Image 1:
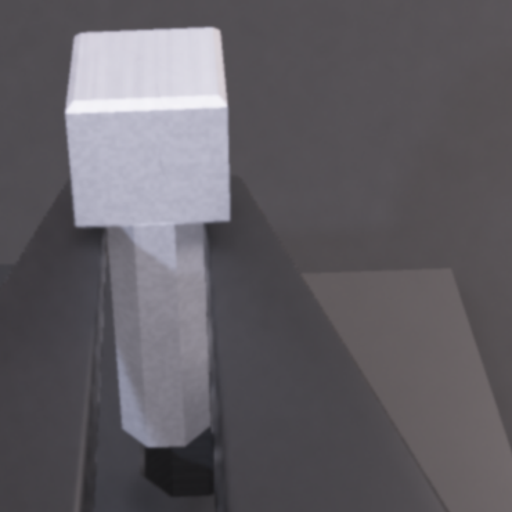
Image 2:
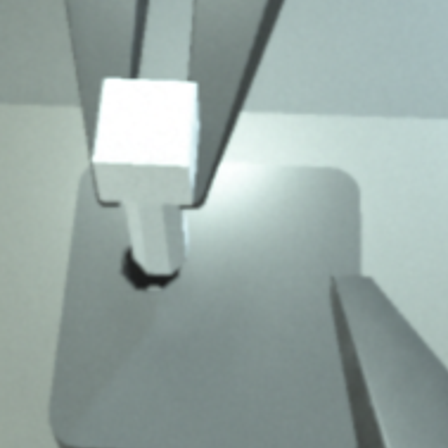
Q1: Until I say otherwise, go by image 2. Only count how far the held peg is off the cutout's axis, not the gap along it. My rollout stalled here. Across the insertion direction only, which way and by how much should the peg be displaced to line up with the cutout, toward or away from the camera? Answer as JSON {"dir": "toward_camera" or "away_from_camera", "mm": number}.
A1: {"dir": "away_from_camera", "mm": 1.0}

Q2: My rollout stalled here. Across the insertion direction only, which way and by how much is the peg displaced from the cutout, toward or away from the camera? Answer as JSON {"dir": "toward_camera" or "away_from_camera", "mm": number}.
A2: {"dir": "toward_camera", "mm": 1.0}

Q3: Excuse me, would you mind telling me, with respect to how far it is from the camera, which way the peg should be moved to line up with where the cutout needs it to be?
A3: Farther from the camera

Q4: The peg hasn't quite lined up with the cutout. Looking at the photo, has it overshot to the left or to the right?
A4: It has overshot to the right.

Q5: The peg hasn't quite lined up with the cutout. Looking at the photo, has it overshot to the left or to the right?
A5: It has overshot to the right.
